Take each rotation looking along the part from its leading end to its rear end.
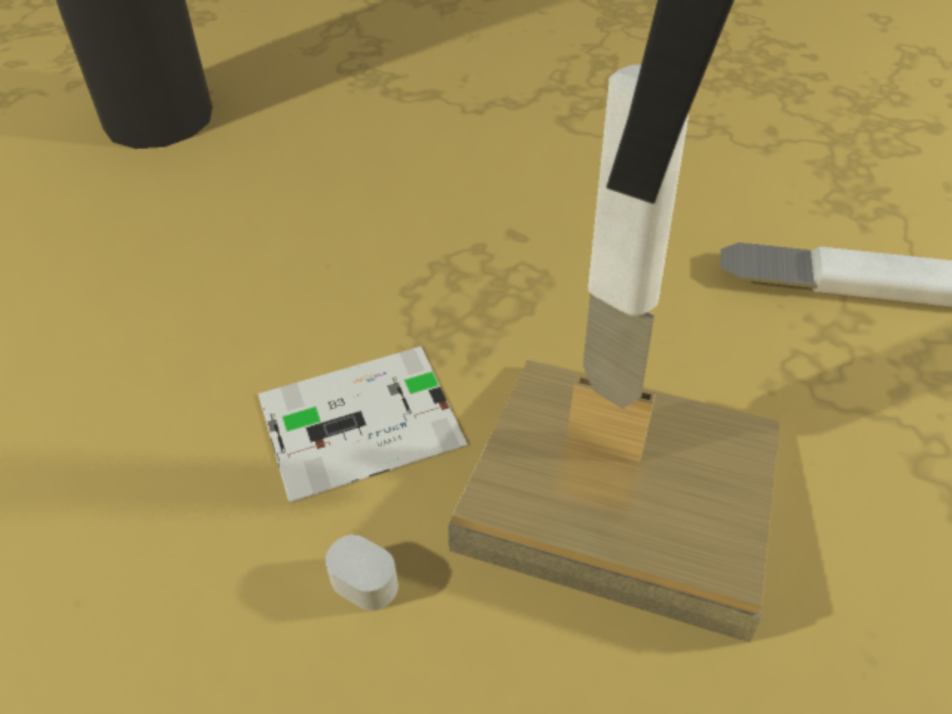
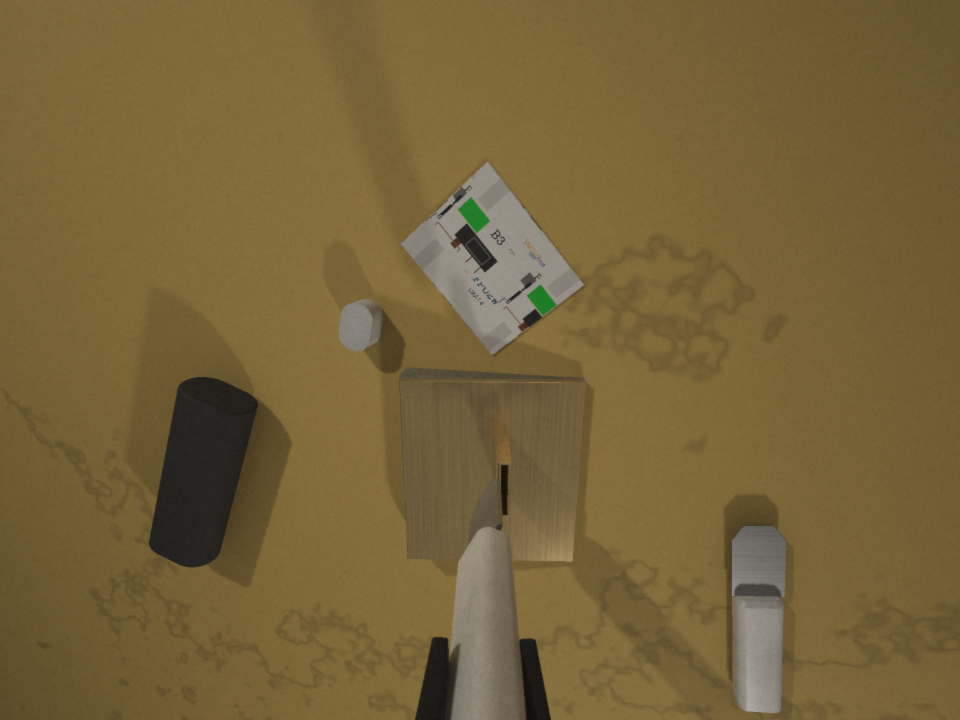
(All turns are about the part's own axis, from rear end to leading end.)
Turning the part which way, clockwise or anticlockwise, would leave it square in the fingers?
clockwise
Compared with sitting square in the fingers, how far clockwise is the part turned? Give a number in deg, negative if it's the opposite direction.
-28.1
